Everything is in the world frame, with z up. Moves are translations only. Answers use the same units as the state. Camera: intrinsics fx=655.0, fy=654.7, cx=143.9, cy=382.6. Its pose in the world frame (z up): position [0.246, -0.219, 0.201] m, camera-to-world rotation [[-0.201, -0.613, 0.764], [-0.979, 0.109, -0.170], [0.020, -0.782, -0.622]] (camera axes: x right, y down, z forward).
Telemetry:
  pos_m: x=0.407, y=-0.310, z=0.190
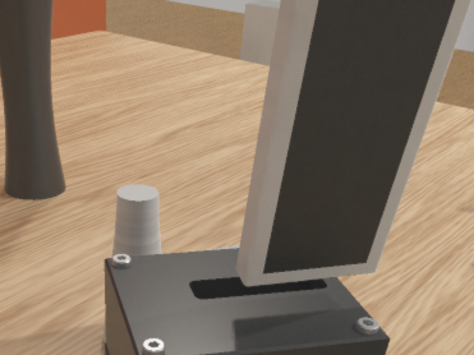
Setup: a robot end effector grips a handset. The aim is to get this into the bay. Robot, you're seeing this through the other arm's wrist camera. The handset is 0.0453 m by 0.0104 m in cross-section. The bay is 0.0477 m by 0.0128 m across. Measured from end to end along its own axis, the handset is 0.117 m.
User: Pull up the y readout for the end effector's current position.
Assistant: -0.310 m

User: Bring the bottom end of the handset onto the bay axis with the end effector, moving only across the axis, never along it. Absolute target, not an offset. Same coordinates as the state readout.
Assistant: x=0.420, y=-0.300, z=0.190
